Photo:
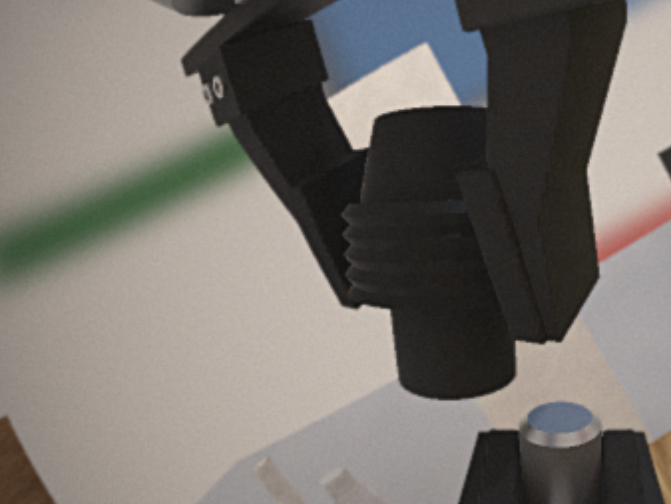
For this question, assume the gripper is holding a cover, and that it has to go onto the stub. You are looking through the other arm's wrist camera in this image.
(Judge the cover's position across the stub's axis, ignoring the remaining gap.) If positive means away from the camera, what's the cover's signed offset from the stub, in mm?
+14.2 mm

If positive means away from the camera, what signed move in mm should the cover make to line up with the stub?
-14.2 mm

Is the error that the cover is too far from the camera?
Yes

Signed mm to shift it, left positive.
-21.8 mm

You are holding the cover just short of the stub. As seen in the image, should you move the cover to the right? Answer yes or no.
Yes

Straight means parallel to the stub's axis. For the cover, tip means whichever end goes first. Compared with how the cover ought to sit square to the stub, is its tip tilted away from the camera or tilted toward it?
Toward it

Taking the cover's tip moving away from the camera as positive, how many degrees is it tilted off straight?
-2°
